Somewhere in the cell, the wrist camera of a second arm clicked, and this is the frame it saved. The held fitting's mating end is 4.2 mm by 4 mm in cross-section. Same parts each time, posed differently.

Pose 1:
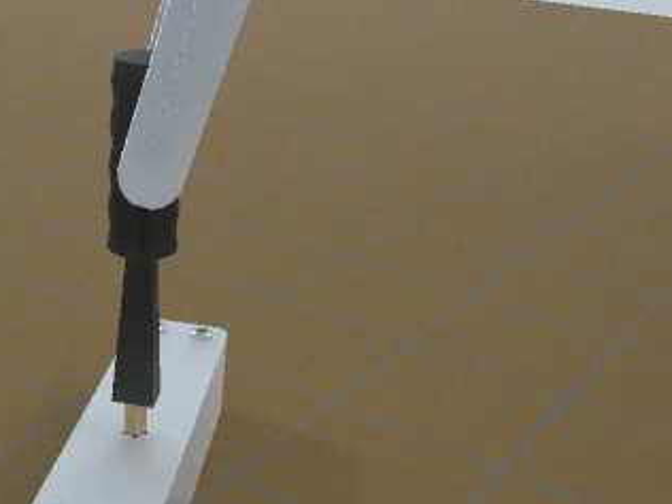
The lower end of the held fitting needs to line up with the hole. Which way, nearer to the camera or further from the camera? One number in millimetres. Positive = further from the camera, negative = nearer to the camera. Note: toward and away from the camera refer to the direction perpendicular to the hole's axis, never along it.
0.0
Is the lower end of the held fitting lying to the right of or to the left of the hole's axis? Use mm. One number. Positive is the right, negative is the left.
0.0
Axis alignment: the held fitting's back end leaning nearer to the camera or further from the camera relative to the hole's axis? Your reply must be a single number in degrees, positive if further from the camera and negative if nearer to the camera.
0
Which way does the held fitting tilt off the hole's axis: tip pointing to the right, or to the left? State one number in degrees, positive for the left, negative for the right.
0
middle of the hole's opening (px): [134, 430]
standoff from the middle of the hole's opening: 0.2 mm

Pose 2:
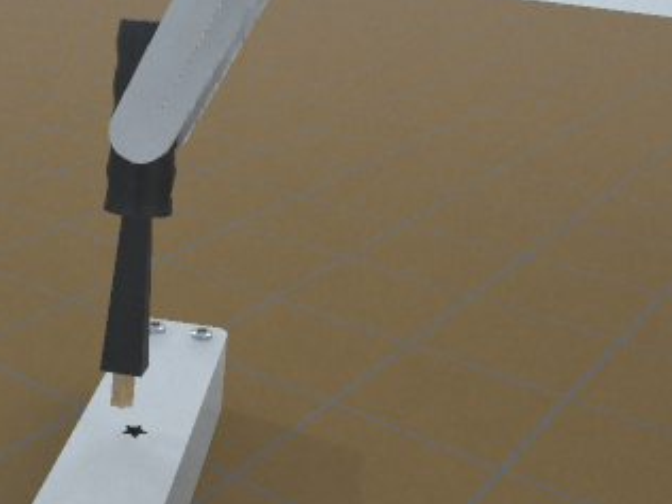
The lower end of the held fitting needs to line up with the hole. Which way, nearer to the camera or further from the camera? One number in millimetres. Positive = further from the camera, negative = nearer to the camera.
-1.9
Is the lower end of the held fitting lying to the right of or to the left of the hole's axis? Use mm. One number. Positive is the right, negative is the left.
-2.7
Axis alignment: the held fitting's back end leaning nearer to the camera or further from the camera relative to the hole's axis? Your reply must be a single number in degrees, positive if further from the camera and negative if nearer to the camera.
8
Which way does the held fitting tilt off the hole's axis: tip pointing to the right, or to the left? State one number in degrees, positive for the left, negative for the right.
2
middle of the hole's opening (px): [134, 430]
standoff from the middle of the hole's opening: 4.4 mm

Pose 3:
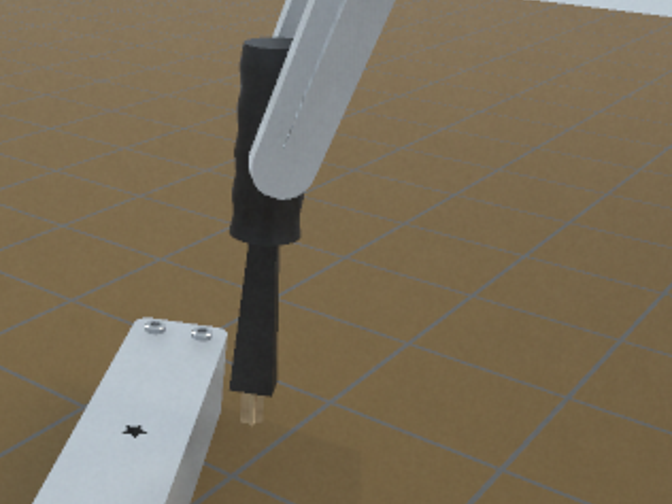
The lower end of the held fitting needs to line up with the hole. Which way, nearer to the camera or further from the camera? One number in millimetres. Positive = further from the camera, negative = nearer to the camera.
-3.4
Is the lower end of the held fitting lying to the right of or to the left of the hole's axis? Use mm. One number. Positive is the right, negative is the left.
21.7
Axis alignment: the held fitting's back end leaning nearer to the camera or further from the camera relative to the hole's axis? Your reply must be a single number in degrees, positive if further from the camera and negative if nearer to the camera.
1
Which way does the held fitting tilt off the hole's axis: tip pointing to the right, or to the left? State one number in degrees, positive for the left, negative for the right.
-1
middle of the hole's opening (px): [134, 430]
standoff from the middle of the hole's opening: 2.3 mm

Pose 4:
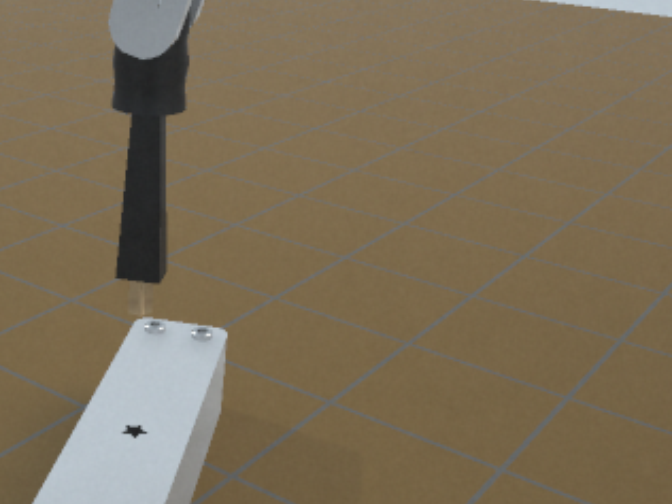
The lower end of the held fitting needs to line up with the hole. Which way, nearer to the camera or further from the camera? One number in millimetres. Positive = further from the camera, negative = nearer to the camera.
0.0
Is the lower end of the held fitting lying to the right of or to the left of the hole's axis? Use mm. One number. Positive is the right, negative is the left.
0.0
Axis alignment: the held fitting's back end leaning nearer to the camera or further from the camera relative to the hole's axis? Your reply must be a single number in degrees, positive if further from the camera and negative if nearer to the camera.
0
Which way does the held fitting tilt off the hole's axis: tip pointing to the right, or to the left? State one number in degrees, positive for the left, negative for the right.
0
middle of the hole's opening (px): [134, 430]
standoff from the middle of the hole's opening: 25.0 mm

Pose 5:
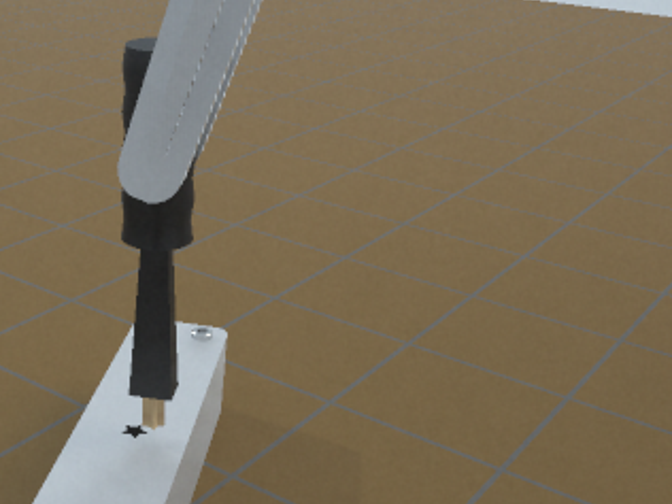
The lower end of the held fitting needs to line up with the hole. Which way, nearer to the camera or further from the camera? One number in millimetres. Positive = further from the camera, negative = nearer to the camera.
1.6
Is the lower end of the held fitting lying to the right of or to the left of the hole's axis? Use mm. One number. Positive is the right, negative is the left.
3.4
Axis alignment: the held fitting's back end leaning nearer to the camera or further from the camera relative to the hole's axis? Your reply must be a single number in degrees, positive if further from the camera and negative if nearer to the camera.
0
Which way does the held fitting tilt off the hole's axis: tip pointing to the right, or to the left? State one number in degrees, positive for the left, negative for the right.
-1
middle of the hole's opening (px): [134, 430]
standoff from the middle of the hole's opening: 2.7 mm

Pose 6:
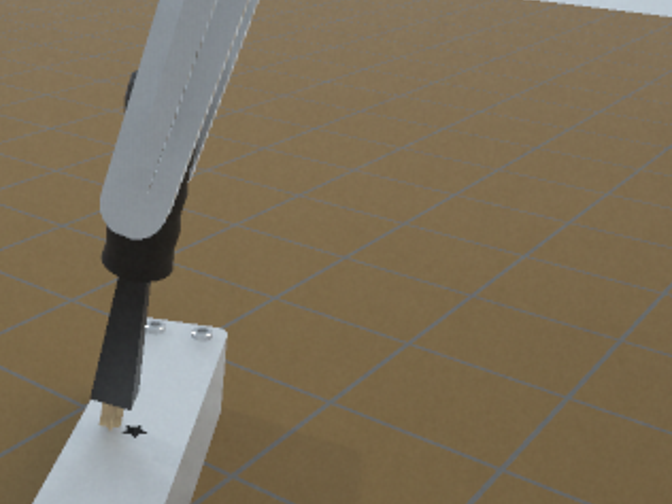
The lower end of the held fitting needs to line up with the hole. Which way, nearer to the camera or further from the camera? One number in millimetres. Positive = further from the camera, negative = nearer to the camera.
-1.3
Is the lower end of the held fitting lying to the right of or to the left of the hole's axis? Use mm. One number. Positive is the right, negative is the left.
-4.8
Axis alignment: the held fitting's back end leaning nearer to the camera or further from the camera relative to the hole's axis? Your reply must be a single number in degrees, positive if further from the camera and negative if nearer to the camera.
-11
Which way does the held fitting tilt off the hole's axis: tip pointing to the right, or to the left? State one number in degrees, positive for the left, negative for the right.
6
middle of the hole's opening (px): [134, 430]
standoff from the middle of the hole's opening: 0.6 mm

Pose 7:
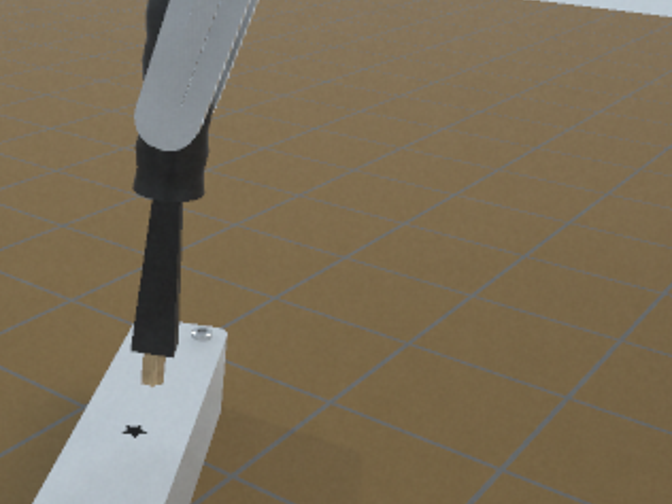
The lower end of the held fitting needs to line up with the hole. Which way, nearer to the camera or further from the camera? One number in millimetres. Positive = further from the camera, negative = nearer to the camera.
-1.1
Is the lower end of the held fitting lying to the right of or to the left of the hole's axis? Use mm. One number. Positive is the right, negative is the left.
2.7
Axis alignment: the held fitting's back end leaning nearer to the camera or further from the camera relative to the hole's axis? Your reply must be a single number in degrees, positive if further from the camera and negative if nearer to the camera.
1
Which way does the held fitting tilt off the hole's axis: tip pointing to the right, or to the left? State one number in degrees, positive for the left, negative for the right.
2
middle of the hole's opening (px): [134, 430]
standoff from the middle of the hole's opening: 10.1 mm

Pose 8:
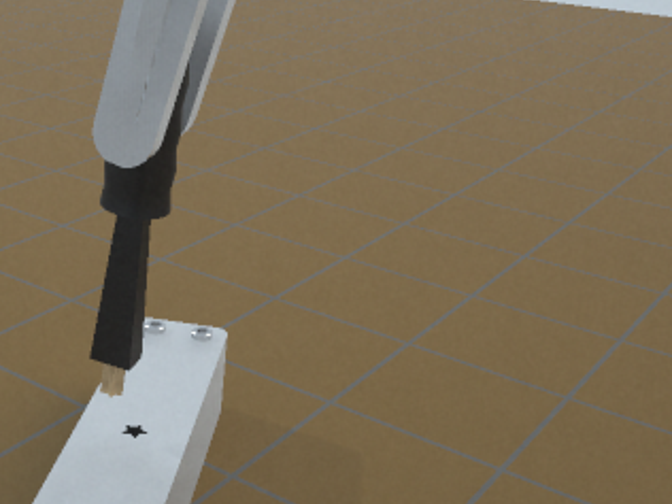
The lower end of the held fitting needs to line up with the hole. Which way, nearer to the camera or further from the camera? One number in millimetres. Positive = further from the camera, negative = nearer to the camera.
-1.4
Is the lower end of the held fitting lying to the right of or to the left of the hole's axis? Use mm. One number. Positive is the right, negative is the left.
-4.6
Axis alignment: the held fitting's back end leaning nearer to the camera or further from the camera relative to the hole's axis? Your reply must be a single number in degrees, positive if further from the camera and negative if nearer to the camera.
-1
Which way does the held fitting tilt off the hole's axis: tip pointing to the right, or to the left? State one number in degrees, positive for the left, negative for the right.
5
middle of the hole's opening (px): [134, 430]
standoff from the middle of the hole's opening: 7.5 mm
